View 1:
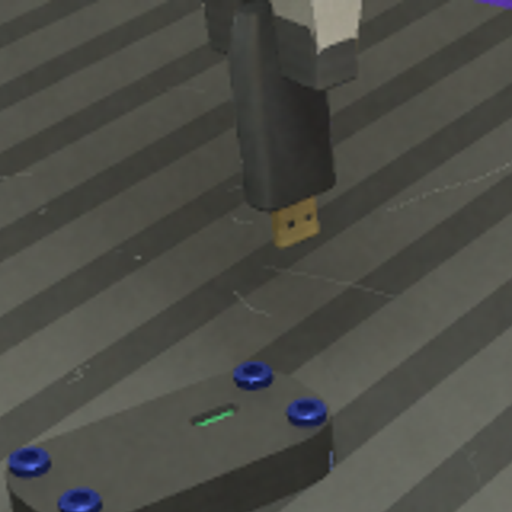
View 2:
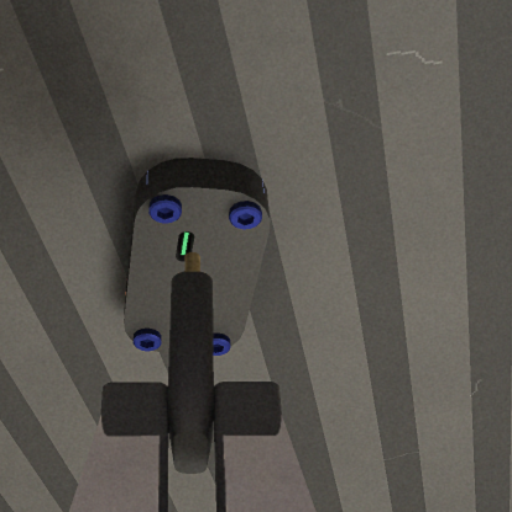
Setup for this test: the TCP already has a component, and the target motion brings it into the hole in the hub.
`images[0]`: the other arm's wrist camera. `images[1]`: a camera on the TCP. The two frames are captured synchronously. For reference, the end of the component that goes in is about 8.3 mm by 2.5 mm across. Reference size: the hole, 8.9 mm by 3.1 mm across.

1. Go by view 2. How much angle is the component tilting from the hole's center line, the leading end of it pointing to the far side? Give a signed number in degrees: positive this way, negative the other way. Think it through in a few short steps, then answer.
Leading end at [192, 267]
30 mm back along its center line: [190, 425]
If it were straight, that would be at [194, 426]
The difference has a component of 1.3 px to the near side
At about 3.8 px/mm, that's 1.3 / 3.8 = 0.3 mm
Its tail end leans asin(0.3 / 30) = 1° that way, so its leading end points to the far side
Final answer: 1

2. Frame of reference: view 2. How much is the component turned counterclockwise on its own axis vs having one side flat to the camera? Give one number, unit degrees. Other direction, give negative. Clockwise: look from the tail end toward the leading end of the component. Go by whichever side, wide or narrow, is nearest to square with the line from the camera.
1

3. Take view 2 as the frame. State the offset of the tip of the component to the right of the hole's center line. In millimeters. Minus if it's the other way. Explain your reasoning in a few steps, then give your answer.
Leading end at [192, 267], hole at [184, 246]
Gap along the axis ≈ 22.6 mm
Pushed straight in, it lands at [191, 175]
Its miss has a component of 7.0 px right
Scale that way ≈ 5.25 px/mm
Offset = 7.0 / 5.25 = 1.3 mm
Final answer: 1.3

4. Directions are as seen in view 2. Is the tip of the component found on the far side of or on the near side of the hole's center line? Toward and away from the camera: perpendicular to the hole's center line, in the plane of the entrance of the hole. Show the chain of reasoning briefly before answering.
View 2: leading end at [192, 267], hole at [184, 246]
View 1: leading end at [296, 239], hole at [213, 414]
Let g be the gap along the axis, d the offset away from view 2's camera, and s the offset to the right in view 2
s ≈ 1.3 mm
In view 2 it looks 3.5 mm out along the axis: 0.74 g + 0.68 d = 3.5
In view 1 it looks 24.7 mm out along the axis: 0.87 g - 0.28 d - 0.4 s = 24.7
Solving: g = 22.7 mm, d = -19.6 mm
Final answer: Near side

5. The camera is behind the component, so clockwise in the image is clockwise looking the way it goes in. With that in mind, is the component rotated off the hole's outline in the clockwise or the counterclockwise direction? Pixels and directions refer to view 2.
It's rotated off in the counterclockwise direction.

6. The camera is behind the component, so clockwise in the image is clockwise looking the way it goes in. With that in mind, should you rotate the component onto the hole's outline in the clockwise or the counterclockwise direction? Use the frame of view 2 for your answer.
Rotate it in the clockwise direction.

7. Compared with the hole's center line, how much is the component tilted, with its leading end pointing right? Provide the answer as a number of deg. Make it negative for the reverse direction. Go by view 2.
1

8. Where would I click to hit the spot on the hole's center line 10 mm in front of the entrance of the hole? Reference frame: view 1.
[205, 356]

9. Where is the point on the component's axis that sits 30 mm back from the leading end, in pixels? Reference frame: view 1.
[274, 36]

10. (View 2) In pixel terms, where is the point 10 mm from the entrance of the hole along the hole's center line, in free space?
[185, 285]

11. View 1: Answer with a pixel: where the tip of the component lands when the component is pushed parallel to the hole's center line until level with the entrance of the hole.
[311, 372]
